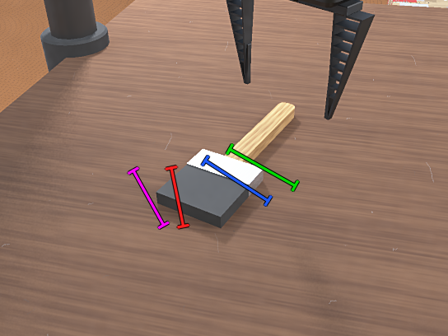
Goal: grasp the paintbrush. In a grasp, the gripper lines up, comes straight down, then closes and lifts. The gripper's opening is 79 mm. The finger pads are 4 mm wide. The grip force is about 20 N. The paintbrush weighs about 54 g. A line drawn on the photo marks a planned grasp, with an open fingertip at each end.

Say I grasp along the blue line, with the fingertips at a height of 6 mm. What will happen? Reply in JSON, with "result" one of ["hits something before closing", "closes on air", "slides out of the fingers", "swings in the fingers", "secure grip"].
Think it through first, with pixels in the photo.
Open fingertips: (205, 160) and (268, 200)
Way in: a finger hits the paintbrush at (203, 154).
Answer: {"result": "hits something before closing"}
